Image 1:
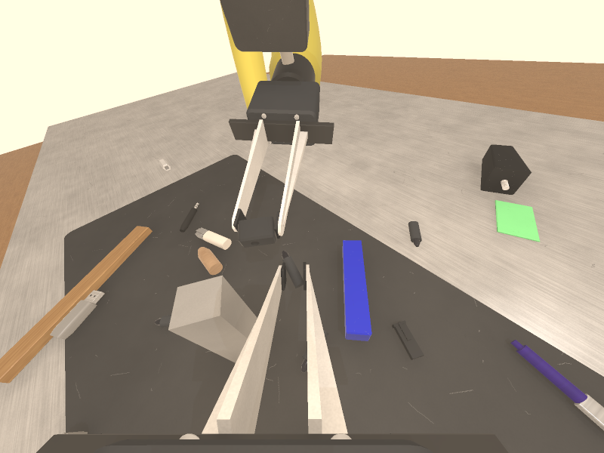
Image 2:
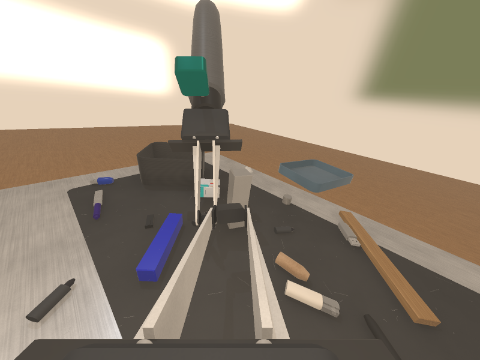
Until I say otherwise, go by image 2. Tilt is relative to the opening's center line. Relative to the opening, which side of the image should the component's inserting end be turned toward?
Left

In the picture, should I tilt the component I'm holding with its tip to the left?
Yes

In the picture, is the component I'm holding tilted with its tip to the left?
No

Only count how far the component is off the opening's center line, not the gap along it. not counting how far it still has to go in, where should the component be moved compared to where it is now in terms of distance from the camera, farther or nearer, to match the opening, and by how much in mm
nearer, 16 mm

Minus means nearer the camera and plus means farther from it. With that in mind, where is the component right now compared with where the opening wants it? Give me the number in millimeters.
+16 mm

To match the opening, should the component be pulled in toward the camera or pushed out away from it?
Pulled in

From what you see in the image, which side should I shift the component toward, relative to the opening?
The right

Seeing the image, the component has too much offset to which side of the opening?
The left
